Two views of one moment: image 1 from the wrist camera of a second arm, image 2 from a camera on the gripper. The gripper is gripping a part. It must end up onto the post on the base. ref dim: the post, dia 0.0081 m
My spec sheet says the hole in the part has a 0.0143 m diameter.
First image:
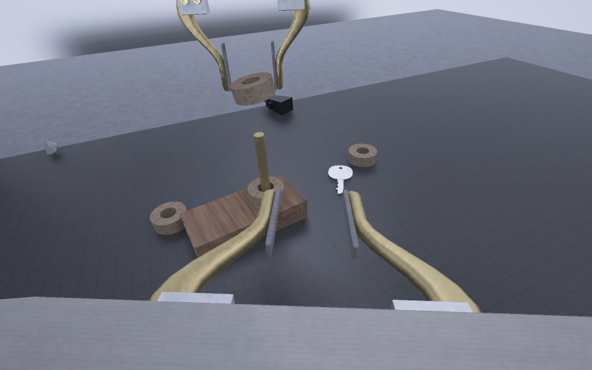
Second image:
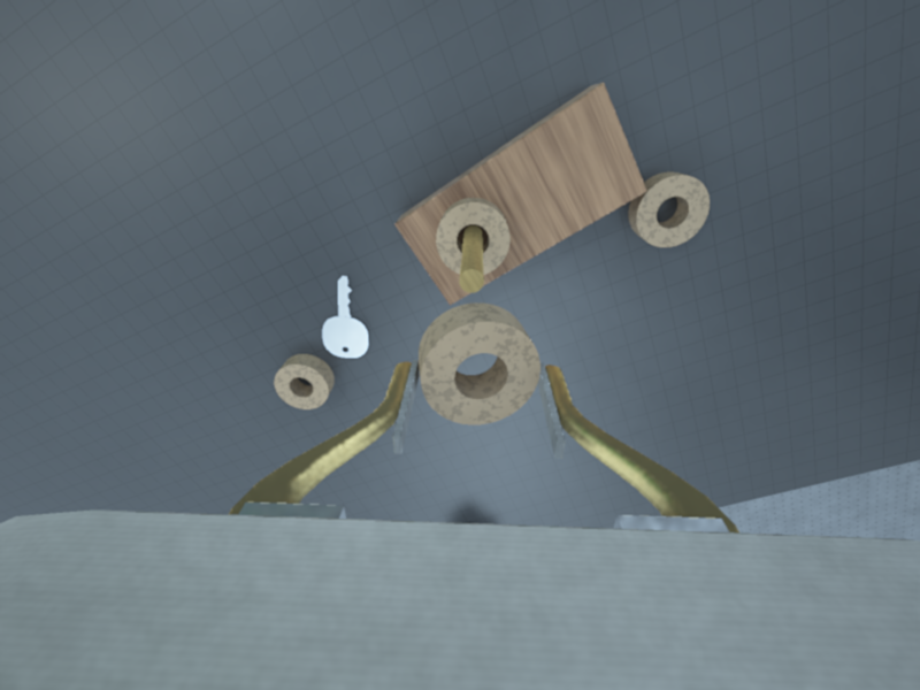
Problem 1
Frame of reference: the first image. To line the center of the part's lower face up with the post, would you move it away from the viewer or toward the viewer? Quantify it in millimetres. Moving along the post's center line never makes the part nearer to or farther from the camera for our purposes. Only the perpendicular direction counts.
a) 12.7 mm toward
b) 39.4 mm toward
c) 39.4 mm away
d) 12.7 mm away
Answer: a
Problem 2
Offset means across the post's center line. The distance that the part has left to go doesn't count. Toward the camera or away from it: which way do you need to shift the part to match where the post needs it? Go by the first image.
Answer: Toward
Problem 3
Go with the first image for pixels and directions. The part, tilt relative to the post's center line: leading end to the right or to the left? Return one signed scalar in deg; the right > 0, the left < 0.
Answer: 10
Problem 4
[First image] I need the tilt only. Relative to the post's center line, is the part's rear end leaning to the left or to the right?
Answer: Left
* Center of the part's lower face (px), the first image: [255, 96]
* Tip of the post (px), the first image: [258, 134]
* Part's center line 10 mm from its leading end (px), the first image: [251, 83]
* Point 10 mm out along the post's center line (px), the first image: [257, 122]
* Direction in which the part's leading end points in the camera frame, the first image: [0.22, 0.78, 0.58]
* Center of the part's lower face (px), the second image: [473, 353]
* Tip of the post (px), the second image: [471, 281]
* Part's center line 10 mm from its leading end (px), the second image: [479, 372]
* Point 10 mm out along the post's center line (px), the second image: [471, 292]
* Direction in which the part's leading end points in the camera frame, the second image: [-0.13, -0.49, 0.86]
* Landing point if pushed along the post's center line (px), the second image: [474, 317]
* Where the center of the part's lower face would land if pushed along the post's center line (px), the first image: [259, 127]
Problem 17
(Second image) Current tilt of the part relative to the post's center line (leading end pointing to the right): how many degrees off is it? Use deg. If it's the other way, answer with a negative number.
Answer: -10
